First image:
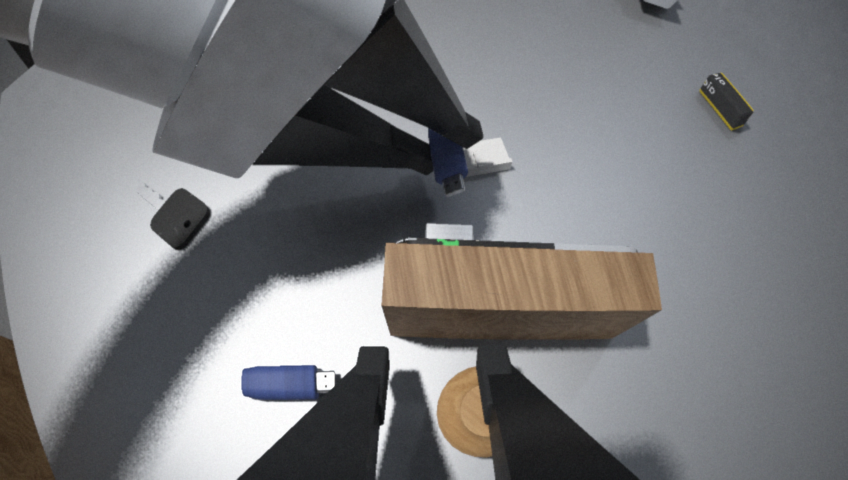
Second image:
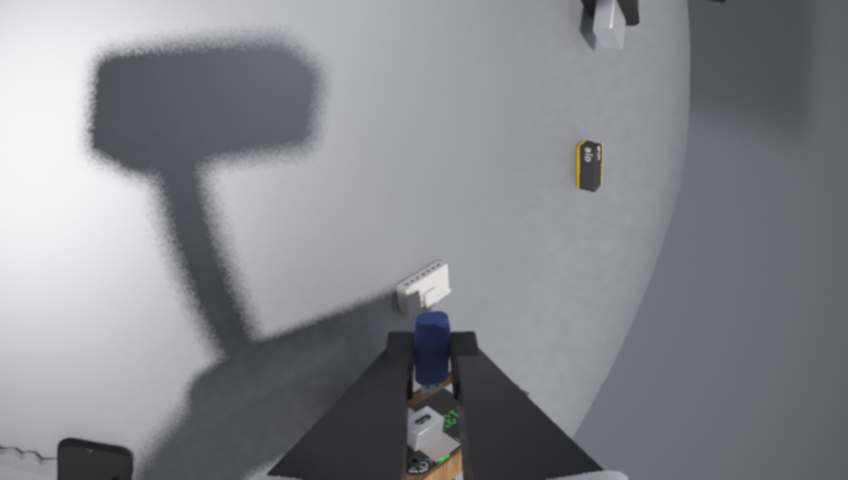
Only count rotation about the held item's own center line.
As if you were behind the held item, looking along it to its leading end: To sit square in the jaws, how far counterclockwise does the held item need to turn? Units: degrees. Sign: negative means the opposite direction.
-16
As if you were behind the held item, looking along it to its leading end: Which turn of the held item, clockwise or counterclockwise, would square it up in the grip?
Clockwise
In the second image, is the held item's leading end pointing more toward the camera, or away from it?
Away
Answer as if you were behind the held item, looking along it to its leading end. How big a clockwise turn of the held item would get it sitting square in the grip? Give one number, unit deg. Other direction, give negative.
16
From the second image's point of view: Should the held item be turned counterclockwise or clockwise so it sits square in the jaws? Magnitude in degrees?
Clockwise, 16°
